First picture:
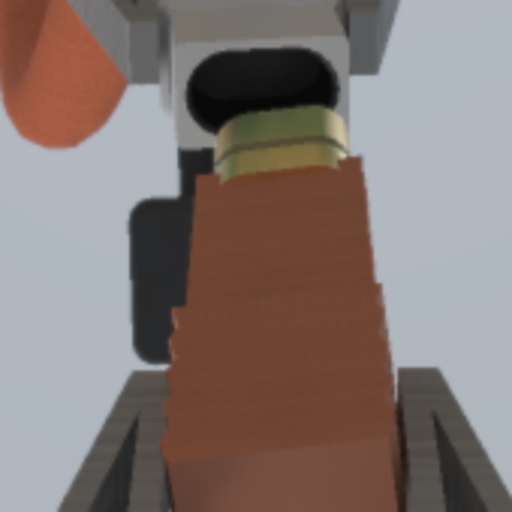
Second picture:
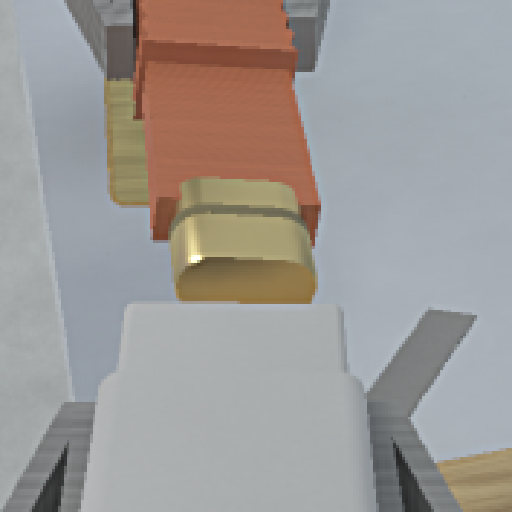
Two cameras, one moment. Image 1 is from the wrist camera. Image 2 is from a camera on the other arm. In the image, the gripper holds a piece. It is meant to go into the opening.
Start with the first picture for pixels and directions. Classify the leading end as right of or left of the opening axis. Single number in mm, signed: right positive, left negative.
+0.8
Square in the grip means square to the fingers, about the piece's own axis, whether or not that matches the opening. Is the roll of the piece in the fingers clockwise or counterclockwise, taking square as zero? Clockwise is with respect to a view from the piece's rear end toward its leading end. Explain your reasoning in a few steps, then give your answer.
Across its leading end, its midline runs from [220, 146] to [344, 130]
Square in the fingers, that would run from [219, 139] to [344, 137]
So it's rolled about 7° counterclockwise
So: counterclockwise
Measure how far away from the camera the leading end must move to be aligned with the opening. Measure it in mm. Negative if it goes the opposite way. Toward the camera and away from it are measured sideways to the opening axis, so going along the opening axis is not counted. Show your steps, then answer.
Leading end at [282, 138], opening at [262, 92]
Gap along the axis ≈ 12.9 mm
Pushed straight in, it lands at [272, 102]
Its miss has a component of 11.9 px away from the camera
Scale that way ≈ 7.25 px/mm
Offset = 11.9 / 7.25 = 1.6 mm
So: -1.6
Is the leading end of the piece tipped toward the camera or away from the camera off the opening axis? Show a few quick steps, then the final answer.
If it were straight, the piece would be seen about 22° from end-on
It's seen about 27° from end-on
Its rear end leans 27 - 22 = 5° away from the camera, so its leading end points toward the camera
So: toward
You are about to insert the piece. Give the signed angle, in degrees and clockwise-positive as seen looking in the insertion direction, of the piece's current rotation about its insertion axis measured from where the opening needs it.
-7°
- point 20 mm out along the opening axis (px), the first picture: [278, 149]
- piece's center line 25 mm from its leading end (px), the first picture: [283, 243]
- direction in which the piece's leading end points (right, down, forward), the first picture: [0.00, -0.28, 0.96]
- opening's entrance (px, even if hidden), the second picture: [234, 363]
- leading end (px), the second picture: [246, 288]
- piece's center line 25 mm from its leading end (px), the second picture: [228, 166]
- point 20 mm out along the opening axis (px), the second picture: [236, 266]
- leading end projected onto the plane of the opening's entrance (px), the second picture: [245, 352]
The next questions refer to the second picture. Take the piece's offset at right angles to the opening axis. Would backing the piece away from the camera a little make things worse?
No
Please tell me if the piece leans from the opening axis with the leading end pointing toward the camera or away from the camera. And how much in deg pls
6° away
